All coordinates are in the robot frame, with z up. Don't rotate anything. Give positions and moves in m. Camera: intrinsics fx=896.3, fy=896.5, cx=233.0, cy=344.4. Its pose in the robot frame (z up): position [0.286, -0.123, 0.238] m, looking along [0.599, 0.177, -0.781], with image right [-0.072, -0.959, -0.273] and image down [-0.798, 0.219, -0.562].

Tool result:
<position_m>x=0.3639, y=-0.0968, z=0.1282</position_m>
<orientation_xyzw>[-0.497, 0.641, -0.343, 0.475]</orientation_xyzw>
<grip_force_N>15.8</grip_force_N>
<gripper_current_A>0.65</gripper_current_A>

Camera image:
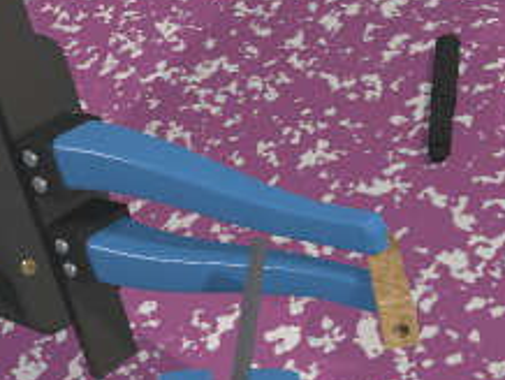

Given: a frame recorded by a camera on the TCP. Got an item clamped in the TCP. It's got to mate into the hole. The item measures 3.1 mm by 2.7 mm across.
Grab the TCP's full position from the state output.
x=0.3639, y=-0.0968, z=0.1282
